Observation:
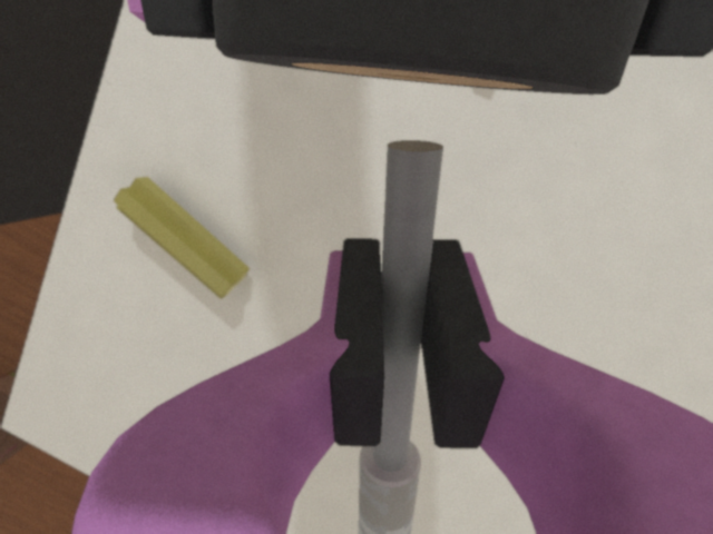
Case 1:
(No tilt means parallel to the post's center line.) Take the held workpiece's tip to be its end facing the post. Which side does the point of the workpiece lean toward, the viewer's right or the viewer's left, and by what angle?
The viewer's left, 4°
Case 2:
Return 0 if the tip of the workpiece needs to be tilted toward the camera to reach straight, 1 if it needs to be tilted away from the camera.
1
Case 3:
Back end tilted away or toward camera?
away
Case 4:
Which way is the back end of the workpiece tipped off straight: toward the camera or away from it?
The back end is tipped away from the camera.
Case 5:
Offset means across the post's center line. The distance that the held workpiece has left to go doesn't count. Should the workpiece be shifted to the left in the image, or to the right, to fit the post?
It should be shifted to the right.
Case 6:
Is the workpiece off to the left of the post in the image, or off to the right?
It's off to the left.
